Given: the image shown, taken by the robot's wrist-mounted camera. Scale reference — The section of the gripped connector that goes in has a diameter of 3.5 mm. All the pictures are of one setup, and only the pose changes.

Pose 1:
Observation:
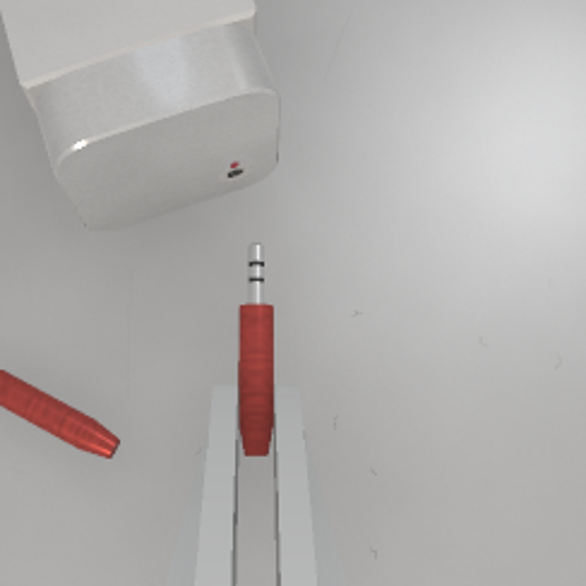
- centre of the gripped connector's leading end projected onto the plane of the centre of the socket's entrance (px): (231, 177)

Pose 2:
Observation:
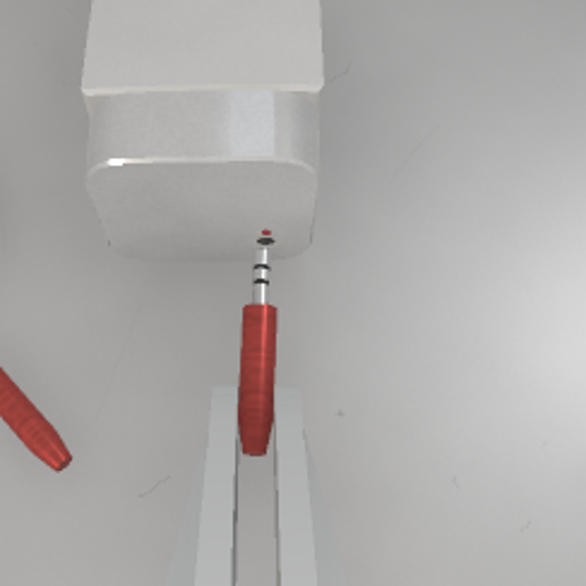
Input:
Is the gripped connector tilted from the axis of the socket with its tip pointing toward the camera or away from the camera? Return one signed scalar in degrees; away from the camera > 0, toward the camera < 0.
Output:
-0.9
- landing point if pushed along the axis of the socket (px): (262, 242)

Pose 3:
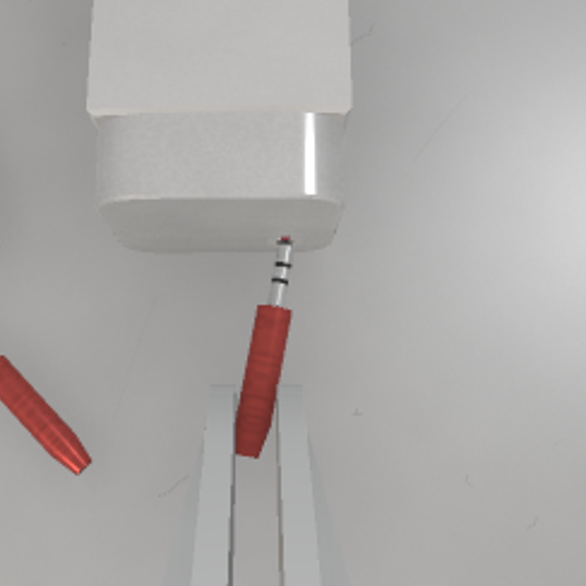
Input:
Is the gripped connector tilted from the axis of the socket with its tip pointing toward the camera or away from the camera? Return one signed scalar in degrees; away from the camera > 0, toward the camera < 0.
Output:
+0.5
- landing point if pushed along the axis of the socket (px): (287, 243)

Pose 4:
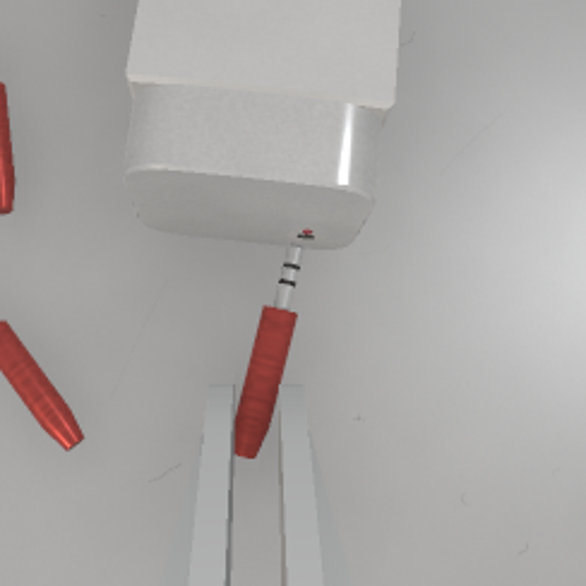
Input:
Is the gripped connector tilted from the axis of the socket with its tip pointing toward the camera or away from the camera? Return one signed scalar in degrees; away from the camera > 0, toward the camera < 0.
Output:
-5.5
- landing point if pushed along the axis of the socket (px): (297, 237)

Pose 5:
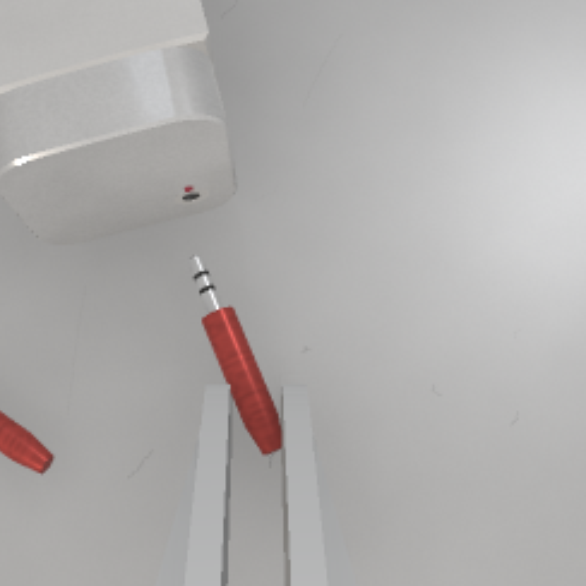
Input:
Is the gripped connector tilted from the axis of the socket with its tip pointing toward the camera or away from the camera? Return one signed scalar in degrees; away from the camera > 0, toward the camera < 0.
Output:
+0.3
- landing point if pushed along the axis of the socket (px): (182, 208)

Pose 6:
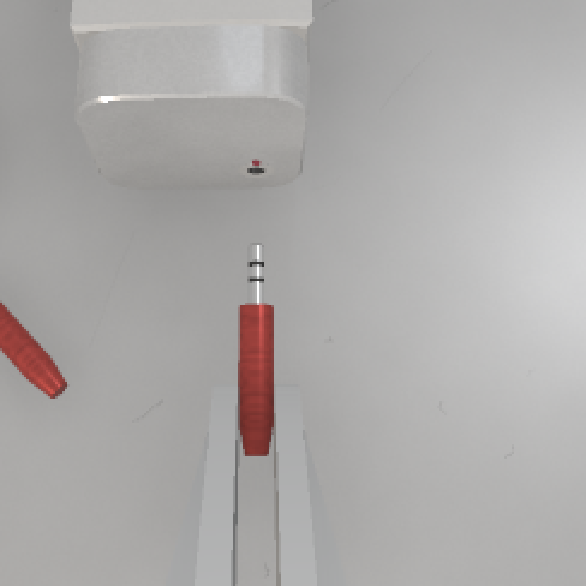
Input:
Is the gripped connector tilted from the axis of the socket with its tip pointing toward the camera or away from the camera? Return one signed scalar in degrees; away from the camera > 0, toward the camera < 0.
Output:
0.0
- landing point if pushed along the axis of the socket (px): (256, 170)

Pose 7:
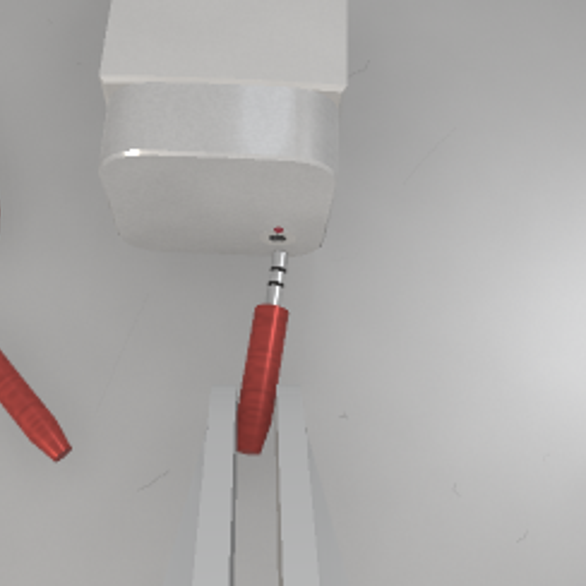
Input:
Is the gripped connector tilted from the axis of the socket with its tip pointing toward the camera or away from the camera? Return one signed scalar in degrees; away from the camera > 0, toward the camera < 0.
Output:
+2.2
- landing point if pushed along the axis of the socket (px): (281, 245)

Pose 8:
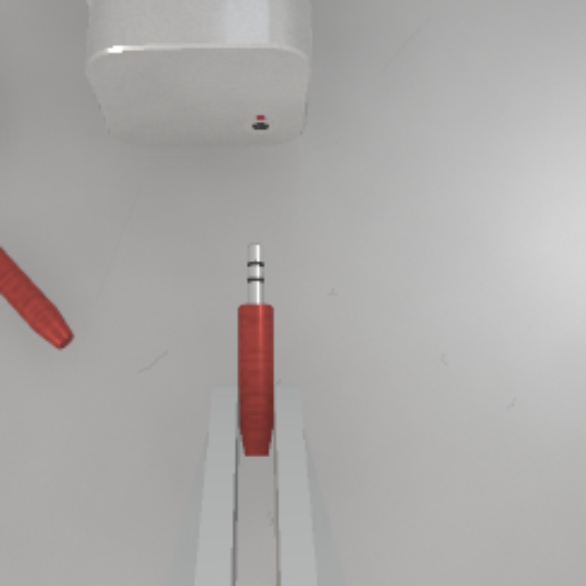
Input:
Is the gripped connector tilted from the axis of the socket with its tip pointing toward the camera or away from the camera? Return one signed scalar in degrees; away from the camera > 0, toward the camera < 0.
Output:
+0.2
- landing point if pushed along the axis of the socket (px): (255, 125)
